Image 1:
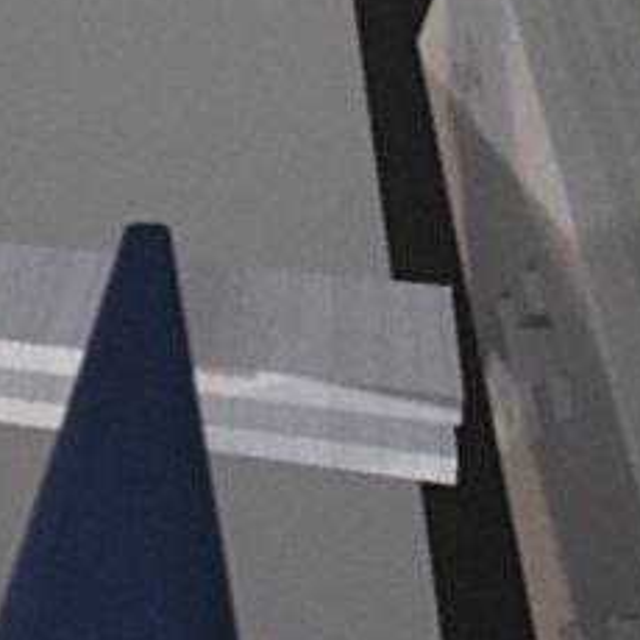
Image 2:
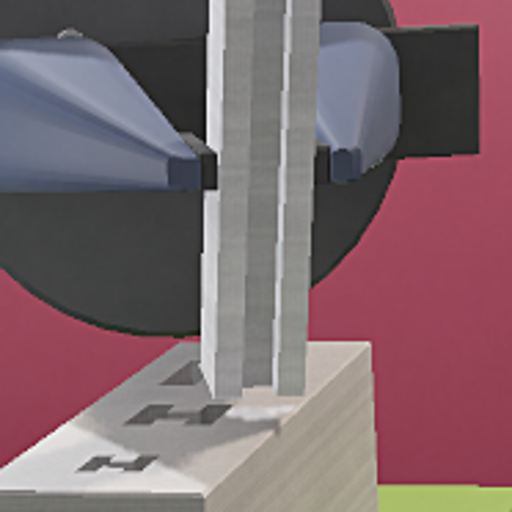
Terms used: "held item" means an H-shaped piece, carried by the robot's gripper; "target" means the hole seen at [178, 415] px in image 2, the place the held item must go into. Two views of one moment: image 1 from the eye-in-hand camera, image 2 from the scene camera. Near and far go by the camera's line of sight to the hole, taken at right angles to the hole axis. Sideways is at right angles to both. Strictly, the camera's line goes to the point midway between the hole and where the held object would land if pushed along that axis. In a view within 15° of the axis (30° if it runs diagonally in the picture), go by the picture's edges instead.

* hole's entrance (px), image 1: [531, 350]
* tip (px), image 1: [452, 382]
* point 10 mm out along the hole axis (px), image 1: [423, 349]
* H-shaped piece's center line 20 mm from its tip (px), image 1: [256, 359]
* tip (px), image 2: [251, 381]
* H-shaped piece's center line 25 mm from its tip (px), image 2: [257, 210]
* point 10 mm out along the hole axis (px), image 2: [174, 346]
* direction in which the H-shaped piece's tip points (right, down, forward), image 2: [-0.01, 0.93, 0.38]
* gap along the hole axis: 4.9 mm
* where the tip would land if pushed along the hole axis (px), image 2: [253, 415]
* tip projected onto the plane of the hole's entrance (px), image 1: [500, 382]
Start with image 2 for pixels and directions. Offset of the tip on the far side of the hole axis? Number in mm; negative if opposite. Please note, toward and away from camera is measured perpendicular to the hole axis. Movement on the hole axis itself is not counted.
-2.9
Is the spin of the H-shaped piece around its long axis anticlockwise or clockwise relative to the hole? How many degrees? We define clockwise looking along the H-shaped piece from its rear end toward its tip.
anticlockwise, 24°
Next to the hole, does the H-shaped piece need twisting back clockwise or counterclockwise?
clockwise
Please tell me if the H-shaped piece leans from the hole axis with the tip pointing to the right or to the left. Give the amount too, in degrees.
left, 5°
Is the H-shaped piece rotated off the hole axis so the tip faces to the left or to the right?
left
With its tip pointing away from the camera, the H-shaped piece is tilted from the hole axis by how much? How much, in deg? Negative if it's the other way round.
9
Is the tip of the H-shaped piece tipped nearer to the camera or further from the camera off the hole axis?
further
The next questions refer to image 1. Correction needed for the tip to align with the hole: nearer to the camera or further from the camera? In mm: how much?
nearer, 10.6 mm
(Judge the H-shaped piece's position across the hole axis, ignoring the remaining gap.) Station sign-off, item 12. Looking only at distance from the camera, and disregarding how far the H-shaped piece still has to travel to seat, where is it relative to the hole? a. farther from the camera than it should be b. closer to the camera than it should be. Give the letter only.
a
